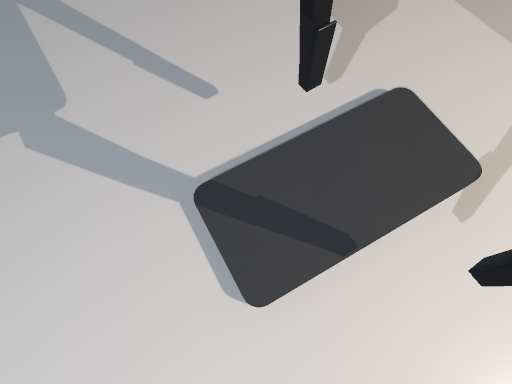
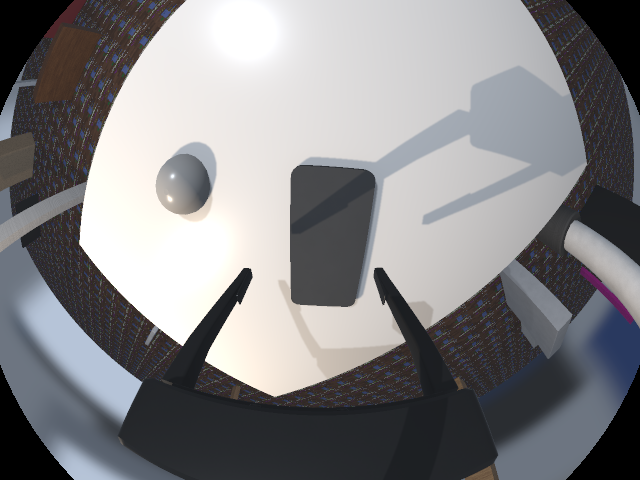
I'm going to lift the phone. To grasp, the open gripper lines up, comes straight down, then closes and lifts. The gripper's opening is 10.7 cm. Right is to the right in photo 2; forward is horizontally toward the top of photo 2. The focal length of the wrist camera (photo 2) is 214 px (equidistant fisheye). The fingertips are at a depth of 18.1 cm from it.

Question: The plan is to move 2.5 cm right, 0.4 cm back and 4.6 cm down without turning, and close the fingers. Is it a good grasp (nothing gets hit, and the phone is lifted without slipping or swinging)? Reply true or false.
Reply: true

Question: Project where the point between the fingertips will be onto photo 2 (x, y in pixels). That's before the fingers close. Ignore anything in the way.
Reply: (337, 251)

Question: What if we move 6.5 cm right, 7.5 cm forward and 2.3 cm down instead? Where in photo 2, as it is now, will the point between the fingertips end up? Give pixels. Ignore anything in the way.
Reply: (389, 181)

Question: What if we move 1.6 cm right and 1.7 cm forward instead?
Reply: (331, 256)

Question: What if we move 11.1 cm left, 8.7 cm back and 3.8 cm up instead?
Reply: (209, 354)

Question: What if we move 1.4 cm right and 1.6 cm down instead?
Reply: (328, 263)

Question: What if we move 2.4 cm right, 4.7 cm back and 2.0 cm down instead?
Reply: (336, 298)

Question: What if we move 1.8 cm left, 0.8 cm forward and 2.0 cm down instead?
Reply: (293, 253)
